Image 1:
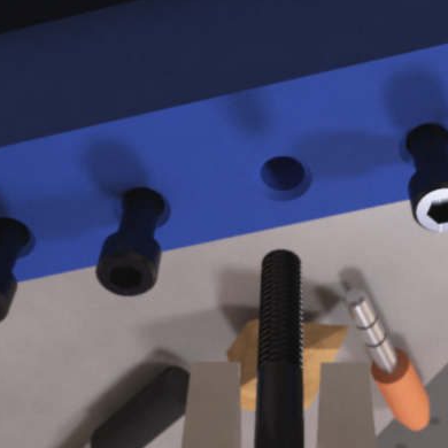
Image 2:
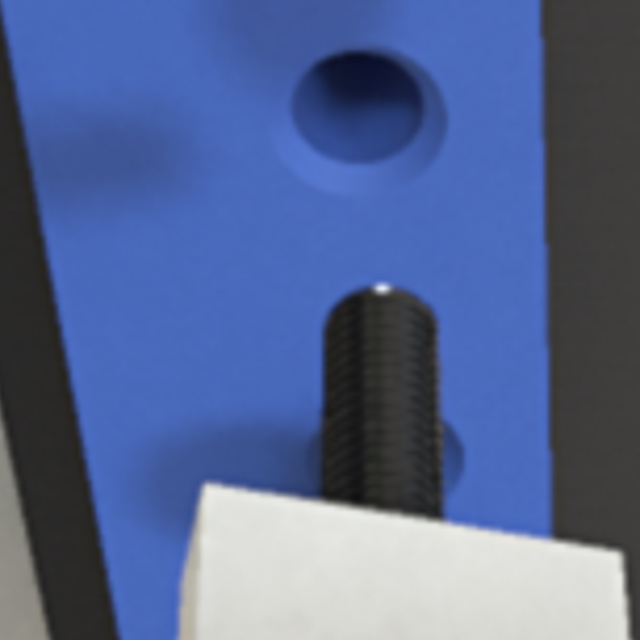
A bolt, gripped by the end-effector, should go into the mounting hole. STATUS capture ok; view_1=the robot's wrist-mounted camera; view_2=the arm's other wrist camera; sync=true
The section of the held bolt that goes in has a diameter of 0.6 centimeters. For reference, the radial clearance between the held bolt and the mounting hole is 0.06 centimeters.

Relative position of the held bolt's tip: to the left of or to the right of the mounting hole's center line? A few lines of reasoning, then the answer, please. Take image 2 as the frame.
Leading end at [380, 329], mounting hole at [357, 121]
Gap along the axis ≈ 17.4 mm
Pushed straight in, it lands at [379, 125]
Its miss has a component of 21.2 px right
Scale that way ≈ 18.46 px/mm
Offset = 21.2 / 18.46 = 1.1 mm
So: Right
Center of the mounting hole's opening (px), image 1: [282, 178]
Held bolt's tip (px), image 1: [281, 263]
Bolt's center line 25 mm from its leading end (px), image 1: [279, 420]
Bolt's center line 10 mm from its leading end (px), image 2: [381, 464]
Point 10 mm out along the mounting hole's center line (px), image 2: [357, 234]
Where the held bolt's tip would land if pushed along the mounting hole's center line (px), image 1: [282, 184]
